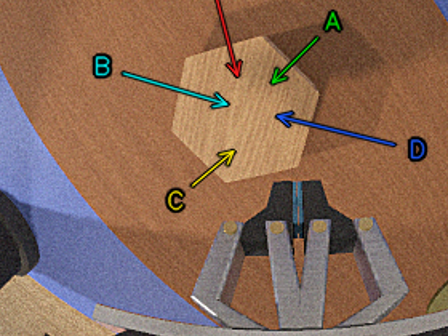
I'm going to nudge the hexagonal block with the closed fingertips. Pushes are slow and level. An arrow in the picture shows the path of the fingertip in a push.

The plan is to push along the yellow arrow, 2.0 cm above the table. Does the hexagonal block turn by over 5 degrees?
Yes
